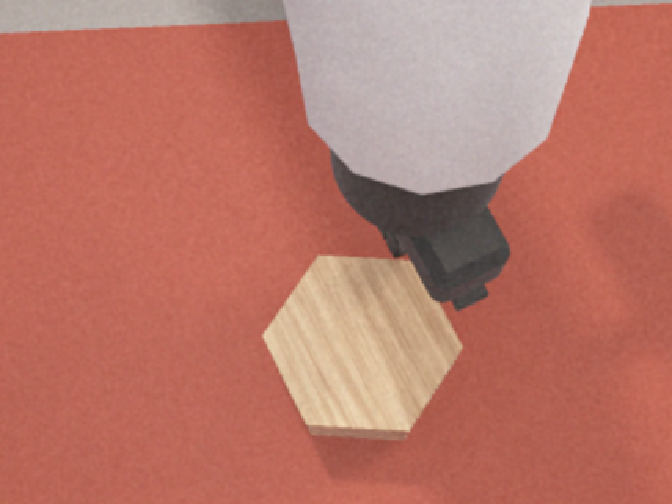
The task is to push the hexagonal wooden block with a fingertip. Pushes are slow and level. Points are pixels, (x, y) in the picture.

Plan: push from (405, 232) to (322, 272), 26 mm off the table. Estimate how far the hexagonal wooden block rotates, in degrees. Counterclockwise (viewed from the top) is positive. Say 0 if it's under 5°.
21
